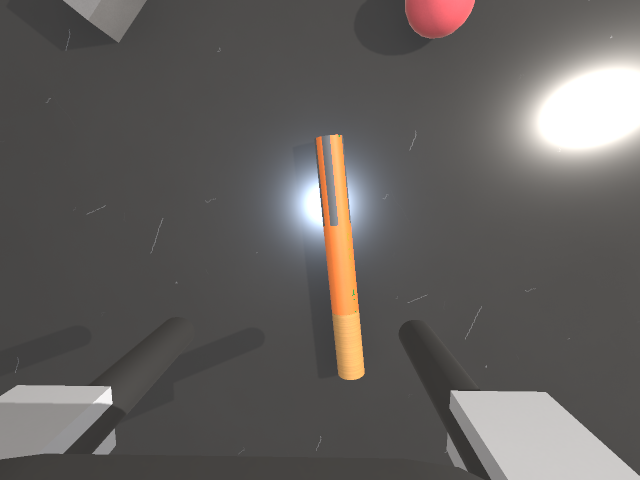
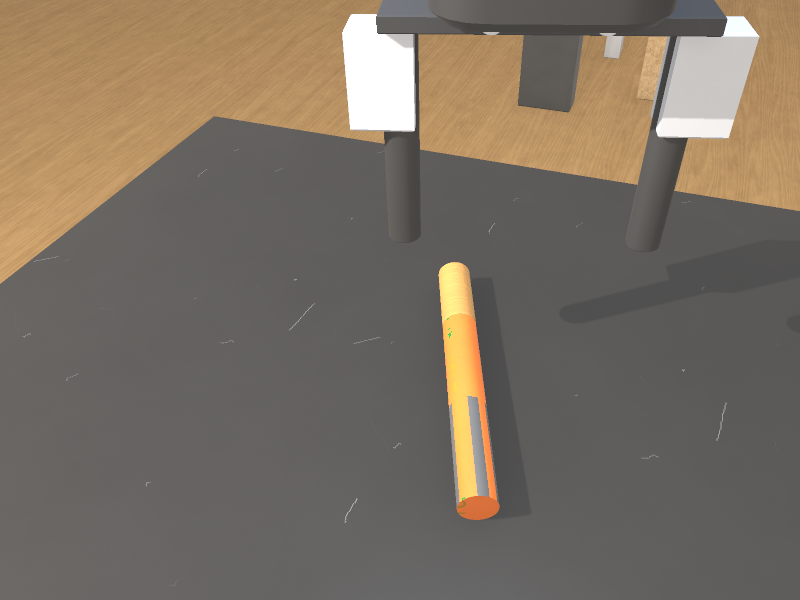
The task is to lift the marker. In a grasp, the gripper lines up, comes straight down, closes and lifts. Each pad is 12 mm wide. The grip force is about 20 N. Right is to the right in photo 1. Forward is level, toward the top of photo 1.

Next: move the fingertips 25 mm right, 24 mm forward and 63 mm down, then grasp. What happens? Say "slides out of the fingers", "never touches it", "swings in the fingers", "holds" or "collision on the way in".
holds

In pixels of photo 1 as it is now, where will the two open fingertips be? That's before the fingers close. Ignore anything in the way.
(276, 246) and (417, 247)

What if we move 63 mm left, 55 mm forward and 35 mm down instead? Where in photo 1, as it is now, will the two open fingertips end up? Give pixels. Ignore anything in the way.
(88, 193) and (256, 194)

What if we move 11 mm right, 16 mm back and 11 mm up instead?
(216, 383) and (433, 386)
